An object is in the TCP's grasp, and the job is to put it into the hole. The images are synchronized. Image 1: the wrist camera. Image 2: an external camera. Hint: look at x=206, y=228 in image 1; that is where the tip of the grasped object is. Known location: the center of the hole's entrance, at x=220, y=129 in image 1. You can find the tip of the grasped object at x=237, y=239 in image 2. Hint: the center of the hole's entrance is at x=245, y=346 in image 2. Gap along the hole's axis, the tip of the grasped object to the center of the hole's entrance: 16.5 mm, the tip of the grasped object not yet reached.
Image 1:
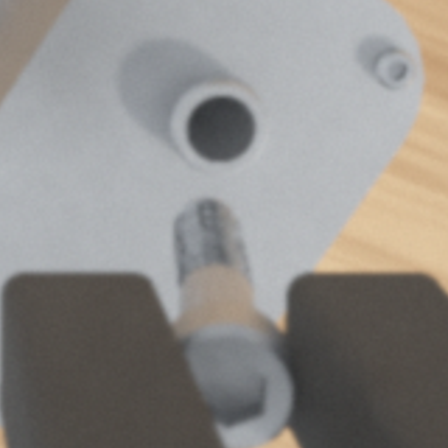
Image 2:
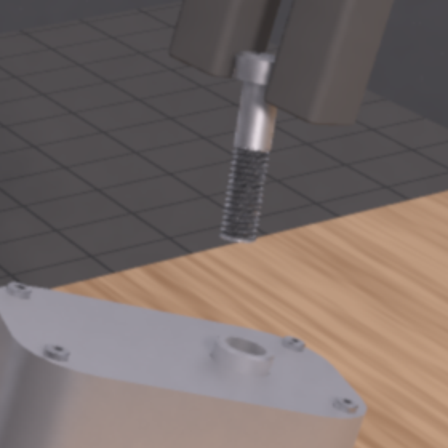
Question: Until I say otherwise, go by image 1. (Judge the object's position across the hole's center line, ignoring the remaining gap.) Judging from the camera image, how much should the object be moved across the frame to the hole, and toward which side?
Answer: 5.2 mm toward the right
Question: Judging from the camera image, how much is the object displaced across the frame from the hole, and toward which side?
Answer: 5.2 mm toward the left
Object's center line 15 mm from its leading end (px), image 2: x=252, y=145
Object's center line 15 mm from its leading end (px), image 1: x=217, y=301
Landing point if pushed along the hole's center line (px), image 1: x=168, y=165
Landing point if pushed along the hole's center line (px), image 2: x=207, y=334
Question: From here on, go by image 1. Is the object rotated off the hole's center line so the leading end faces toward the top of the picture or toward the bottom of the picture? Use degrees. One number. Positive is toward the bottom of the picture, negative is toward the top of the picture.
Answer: -0.3
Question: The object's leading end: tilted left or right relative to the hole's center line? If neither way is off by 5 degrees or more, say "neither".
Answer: Right
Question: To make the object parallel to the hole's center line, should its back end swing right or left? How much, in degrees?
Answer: 10.2 degrees right
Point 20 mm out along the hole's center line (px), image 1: x=278, y=201
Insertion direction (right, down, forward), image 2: [-0.32, 0.90, 0.31]
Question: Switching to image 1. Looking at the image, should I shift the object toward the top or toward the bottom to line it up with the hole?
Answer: Shift it toward the top of the image.
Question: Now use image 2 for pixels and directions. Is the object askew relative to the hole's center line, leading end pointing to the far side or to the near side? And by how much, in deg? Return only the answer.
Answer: 5.6 degrees to the near side
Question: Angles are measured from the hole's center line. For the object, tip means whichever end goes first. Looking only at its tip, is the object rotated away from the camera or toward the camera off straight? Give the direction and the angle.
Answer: Toward the camera, 5.6°
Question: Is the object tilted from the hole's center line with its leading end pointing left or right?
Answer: Right
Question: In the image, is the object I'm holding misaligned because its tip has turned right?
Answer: Yes
